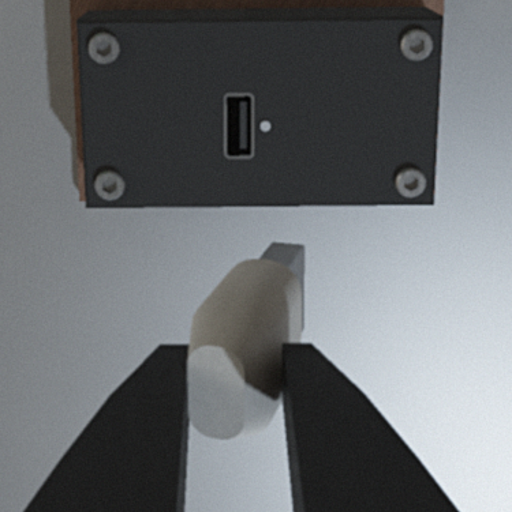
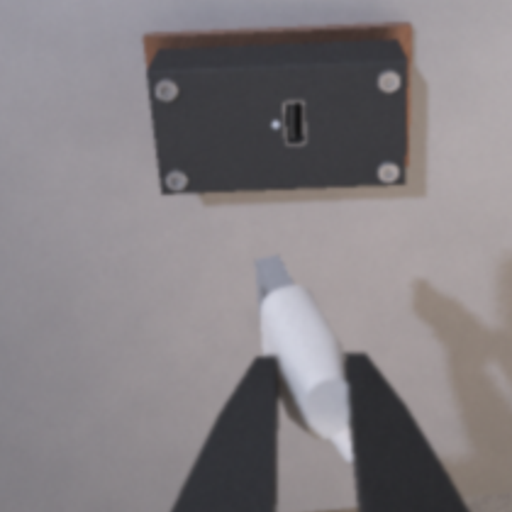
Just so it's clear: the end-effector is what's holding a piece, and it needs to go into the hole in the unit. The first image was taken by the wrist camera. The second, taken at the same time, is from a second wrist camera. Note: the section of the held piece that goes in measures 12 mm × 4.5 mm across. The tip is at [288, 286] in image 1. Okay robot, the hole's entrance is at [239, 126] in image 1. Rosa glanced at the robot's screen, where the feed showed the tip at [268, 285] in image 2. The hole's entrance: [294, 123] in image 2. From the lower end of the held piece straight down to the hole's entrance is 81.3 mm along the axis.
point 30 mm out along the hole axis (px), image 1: [241, 161]
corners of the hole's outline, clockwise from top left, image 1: [226, 95], [251, 95], [251, 156], [226, 156]
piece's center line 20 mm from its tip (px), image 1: [245, 348]
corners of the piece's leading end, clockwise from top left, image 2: [254, 259], [278, 253], [282, 309], [258, 315]
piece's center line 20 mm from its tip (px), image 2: [303, 357]
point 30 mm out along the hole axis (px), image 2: [295, 172]
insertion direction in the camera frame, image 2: [-0.01, -0.37, 0.93]
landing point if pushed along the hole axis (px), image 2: [275, 110]
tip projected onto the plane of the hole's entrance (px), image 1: [264, 145]
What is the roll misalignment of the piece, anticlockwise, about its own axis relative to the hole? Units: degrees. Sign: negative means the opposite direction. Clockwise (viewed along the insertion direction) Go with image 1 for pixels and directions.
0
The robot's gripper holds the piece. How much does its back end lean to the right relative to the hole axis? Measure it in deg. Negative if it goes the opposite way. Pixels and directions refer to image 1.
-17
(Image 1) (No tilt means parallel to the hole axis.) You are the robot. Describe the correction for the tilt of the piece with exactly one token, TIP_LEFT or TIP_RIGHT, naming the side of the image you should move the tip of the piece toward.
TIP_LEFT
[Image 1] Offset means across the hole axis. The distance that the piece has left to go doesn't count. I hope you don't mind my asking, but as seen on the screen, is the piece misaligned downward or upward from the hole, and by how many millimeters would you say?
Downward, 4.1 mm
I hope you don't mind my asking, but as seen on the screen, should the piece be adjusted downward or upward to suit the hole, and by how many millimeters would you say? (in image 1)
Upward, 4.1 mm
